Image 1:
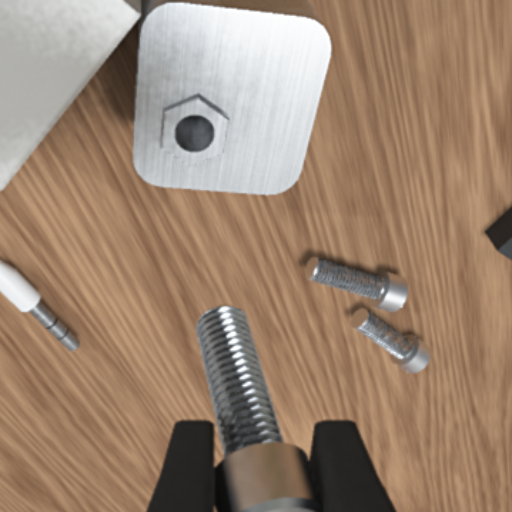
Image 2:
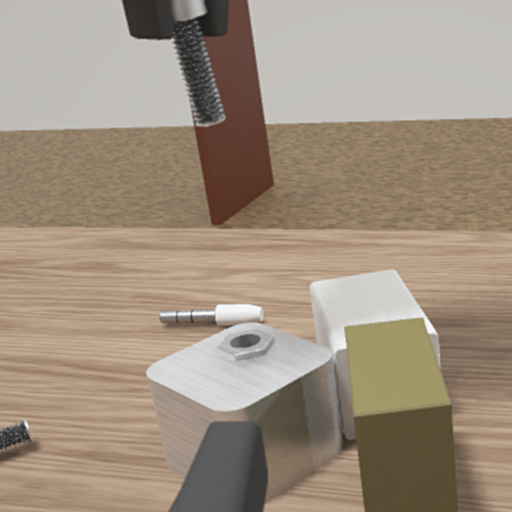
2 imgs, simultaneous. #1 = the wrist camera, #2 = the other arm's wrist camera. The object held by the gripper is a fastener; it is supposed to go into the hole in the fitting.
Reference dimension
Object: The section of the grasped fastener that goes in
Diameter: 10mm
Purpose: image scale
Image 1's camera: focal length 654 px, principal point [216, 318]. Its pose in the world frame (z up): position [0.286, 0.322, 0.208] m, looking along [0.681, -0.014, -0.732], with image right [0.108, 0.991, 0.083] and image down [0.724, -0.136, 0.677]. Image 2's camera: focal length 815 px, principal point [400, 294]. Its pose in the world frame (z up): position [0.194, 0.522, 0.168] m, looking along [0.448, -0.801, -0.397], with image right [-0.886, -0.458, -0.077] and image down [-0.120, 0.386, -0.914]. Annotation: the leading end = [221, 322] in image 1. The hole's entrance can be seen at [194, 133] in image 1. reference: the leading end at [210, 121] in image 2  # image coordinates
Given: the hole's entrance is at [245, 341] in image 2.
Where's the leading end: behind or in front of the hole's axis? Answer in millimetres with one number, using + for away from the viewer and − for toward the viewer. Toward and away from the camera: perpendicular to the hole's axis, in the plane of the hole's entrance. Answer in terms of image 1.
-2
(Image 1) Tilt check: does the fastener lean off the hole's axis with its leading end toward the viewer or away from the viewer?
toward
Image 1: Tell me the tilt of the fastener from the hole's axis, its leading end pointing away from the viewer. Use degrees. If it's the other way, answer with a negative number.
-3
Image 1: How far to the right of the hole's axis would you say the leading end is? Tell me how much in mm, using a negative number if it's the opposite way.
1
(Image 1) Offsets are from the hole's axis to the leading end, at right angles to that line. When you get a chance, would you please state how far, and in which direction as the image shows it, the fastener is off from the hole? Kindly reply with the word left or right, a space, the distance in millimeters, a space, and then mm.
right 1 mm
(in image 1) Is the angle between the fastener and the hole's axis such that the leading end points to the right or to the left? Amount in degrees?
5° left
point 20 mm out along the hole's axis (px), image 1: [199, 171]
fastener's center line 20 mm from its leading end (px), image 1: [243, 408]
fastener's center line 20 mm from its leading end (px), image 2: [193, 58]
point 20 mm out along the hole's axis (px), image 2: [236, 289]
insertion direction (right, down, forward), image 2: [0.08, 0.91, 0.40]
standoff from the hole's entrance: 79 mm
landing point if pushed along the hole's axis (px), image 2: [248, 342]
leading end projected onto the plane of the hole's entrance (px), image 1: [196, 127]
